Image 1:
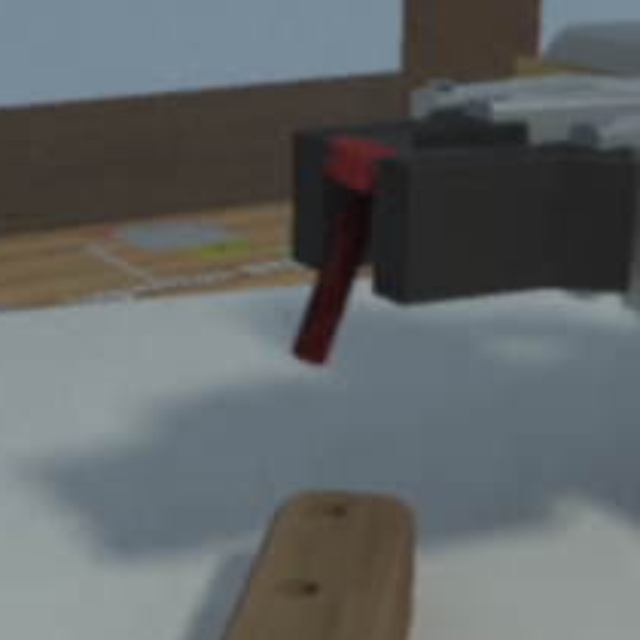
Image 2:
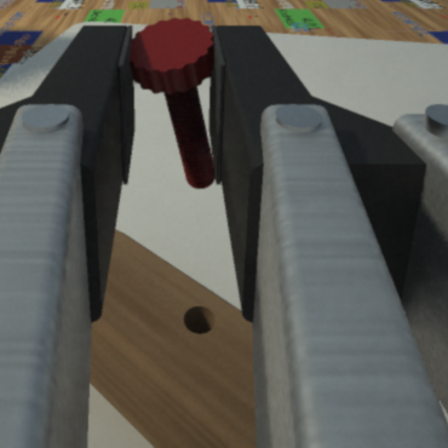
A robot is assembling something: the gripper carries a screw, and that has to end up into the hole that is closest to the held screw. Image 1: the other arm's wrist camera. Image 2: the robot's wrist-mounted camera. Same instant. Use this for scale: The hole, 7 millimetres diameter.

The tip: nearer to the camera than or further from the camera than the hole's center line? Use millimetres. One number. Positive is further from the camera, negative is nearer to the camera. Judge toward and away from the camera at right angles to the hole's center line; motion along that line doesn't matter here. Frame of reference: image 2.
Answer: -2
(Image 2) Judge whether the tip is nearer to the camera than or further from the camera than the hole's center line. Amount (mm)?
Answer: 2 mm nearer
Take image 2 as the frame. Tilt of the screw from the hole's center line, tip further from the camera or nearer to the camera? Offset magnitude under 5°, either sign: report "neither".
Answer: Further
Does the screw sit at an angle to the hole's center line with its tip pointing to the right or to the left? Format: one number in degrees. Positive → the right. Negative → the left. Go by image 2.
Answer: +9
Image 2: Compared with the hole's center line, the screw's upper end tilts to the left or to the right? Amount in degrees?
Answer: 9° left
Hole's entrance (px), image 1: [297, 588]
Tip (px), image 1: [308, 357]
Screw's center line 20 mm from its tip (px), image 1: [350, 236]
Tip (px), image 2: [201, 177]
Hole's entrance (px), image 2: [199, 319]
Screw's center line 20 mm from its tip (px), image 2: [183, 101]
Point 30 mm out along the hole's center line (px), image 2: [200, 205]
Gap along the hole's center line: 38 mm
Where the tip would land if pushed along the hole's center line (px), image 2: [199, 328]
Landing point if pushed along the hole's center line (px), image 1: [308, 585]
